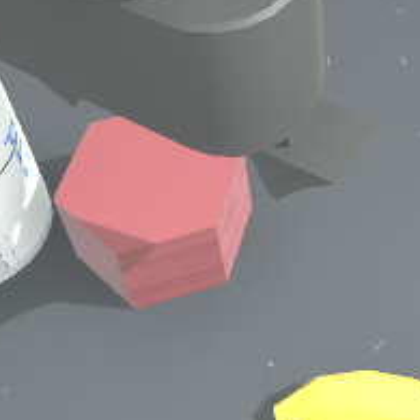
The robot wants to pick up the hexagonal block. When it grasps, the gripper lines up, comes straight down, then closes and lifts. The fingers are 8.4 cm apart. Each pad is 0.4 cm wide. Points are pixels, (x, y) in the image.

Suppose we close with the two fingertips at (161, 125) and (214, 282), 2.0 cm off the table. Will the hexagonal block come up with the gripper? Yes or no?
Yes
